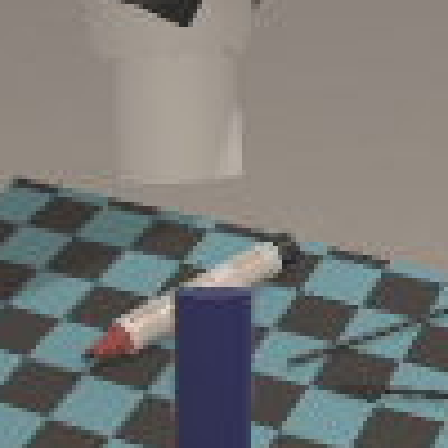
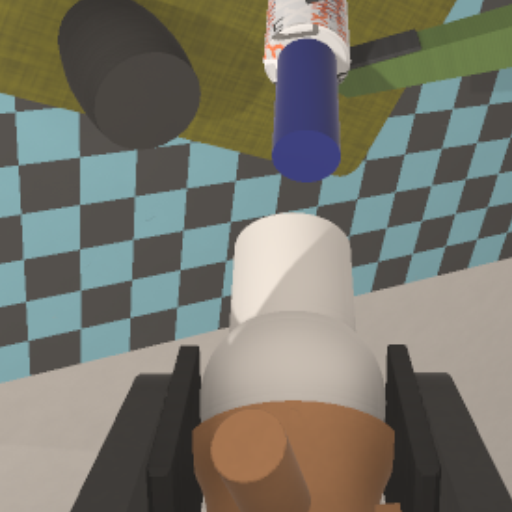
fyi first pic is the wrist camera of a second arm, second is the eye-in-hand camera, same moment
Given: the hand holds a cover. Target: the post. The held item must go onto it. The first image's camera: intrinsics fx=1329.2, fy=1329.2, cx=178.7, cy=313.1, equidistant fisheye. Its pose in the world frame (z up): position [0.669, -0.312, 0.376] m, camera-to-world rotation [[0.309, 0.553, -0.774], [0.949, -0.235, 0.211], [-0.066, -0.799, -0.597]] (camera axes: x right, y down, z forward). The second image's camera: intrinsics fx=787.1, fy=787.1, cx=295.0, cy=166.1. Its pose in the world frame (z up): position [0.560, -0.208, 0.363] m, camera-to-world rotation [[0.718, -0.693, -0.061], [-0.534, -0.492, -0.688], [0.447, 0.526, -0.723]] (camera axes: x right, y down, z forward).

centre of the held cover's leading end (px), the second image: (292, 249)
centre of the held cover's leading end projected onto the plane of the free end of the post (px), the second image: (294, 181)
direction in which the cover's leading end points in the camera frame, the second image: [0.00, -0.71, 0.71]
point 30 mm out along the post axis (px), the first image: (213, 16)
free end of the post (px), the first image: (213, 291)
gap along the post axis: 12.0 mm
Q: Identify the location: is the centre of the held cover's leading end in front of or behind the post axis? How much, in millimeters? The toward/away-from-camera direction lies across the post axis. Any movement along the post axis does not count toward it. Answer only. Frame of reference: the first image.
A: behind, 2.7 mm
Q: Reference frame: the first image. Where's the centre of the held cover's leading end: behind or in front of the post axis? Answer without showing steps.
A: behind
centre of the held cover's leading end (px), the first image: (180, 181)
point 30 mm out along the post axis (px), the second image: (304, 356)
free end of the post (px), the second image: (306, 156)
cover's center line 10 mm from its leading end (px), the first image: (174, 91)
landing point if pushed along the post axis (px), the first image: (181, 288)
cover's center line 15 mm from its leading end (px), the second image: (292, 360)
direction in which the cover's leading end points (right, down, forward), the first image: [0.07, 0.99, 0.16]
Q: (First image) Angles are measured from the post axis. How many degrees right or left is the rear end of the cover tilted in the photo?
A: 4° left.
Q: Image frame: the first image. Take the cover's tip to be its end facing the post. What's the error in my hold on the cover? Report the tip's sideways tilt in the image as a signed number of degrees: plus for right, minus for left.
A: 4°
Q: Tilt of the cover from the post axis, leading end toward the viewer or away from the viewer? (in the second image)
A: toward
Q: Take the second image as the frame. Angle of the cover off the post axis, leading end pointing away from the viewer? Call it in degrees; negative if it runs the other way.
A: -4
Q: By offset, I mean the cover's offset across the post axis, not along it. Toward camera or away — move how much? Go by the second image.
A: 4.2 mm toward the camera.
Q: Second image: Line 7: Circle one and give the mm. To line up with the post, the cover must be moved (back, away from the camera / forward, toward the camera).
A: Forward, toward the camera, 4.2 mm
